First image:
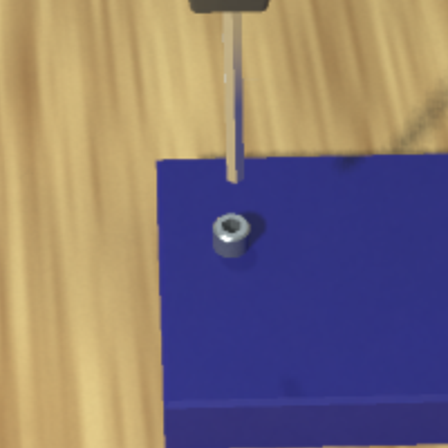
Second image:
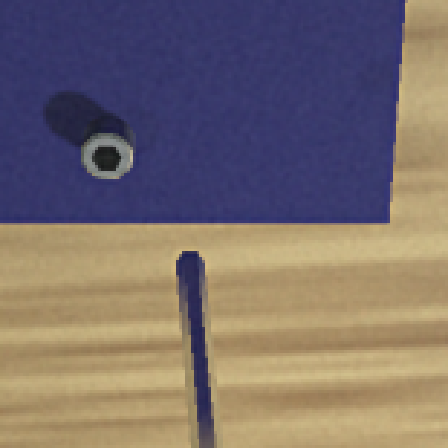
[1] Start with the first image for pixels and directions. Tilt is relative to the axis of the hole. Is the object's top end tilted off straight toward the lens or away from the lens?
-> Toward the lens, 4 degrees.
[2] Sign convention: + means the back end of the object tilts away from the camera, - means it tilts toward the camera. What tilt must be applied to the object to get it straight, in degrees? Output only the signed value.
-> +4
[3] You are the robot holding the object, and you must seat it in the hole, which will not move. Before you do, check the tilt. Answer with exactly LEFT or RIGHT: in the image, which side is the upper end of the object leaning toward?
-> LEFT
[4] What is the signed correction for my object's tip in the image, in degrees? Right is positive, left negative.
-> -2°
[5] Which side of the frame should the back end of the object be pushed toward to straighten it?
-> Right
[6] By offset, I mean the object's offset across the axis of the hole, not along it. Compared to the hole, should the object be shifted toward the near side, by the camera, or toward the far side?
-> Toward the far side, 10.0 mm.
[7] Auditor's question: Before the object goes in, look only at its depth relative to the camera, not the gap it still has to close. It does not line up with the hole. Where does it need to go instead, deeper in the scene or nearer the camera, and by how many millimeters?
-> Deeper in the scene, 10.0 mm
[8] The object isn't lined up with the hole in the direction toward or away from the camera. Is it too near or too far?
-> Too near
